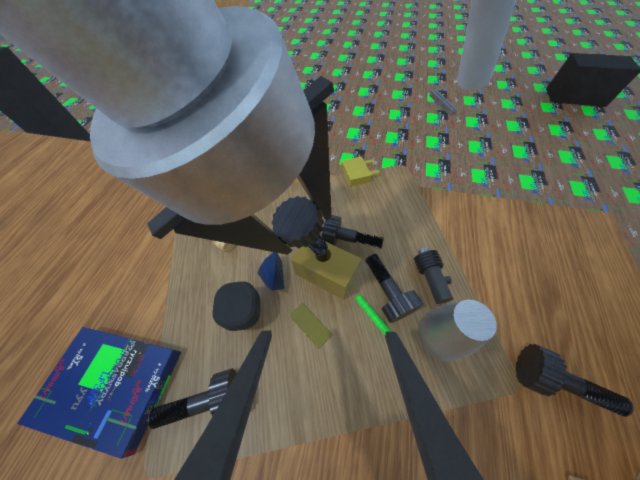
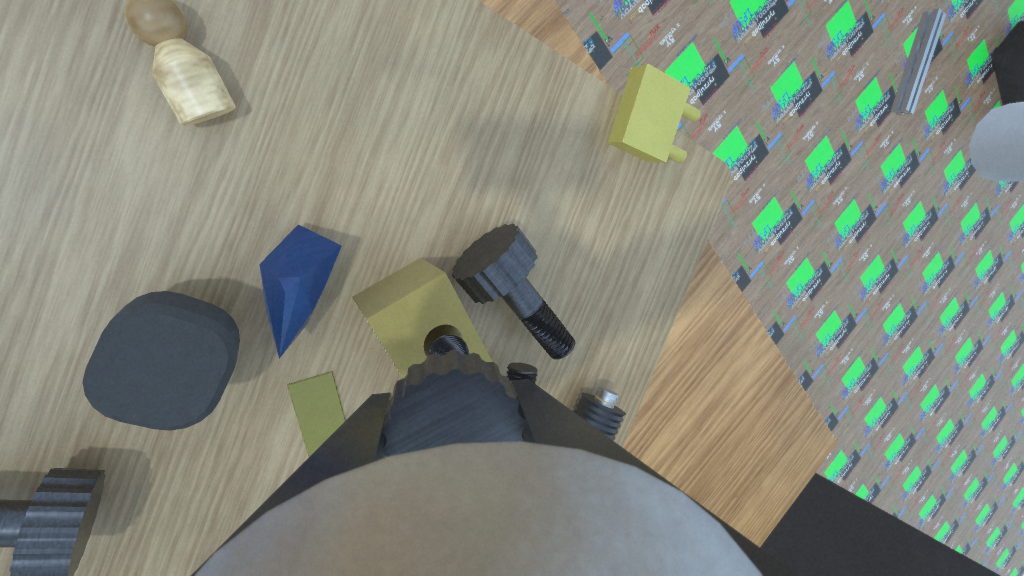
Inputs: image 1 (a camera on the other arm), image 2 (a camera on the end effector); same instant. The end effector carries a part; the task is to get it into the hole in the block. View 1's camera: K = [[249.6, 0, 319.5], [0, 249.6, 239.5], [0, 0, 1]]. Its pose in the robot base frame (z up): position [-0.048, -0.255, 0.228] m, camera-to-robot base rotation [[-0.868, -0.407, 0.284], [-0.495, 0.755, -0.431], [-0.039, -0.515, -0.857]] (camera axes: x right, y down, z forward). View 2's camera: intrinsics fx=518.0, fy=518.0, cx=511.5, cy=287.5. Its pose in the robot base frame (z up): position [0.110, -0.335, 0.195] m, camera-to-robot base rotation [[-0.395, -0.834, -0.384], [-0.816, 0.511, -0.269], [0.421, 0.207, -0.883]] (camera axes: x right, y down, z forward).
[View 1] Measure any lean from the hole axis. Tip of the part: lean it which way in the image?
Left

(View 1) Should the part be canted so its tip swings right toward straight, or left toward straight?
Left

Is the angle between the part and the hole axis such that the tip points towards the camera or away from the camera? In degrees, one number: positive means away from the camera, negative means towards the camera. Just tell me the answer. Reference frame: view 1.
8

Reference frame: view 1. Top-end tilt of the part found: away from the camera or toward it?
The top end is tilted 8° toward the camera.

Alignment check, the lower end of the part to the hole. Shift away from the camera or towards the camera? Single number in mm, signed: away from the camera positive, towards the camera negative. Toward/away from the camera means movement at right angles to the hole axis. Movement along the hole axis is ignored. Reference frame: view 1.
0.1
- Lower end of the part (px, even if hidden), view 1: (320, 248)
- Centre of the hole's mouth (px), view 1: (323, 254)
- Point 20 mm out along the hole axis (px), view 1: (322, 245)
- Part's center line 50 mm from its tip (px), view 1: (303, 228)
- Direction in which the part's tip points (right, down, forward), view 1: [0.29, 0.36, 0.89]
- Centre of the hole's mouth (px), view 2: (443, 344)
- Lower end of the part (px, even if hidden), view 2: (449, 352)
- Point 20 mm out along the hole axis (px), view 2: (459, 359)
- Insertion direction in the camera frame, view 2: [-0.42, -0.21, 0.88]
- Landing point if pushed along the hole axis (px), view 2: (439, 342)
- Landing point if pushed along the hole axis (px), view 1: (320, 254)

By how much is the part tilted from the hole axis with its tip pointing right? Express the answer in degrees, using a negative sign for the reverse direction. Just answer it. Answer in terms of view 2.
17

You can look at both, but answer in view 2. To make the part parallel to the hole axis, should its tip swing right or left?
Left

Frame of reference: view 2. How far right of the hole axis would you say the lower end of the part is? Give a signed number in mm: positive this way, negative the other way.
-2.0
